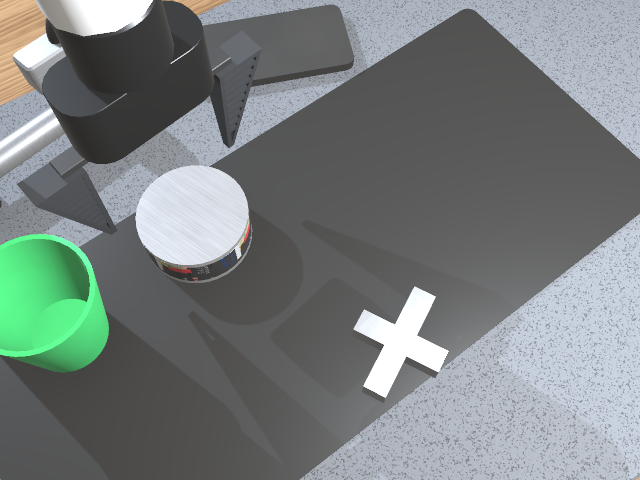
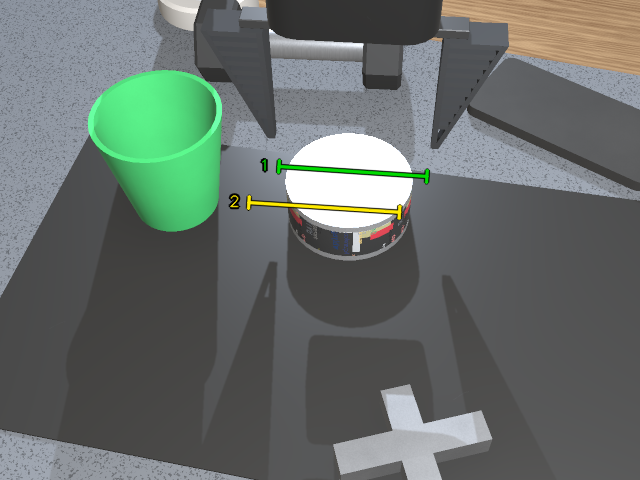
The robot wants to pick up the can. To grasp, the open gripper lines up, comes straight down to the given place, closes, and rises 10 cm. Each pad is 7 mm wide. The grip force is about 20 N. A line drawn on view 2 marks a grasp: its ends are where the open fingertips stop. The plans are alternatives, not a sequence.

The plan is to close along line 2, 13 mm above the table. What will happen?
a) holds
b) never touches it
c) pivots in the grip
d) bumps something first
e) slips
d

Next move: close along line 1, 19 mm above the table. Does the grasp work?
Yes.
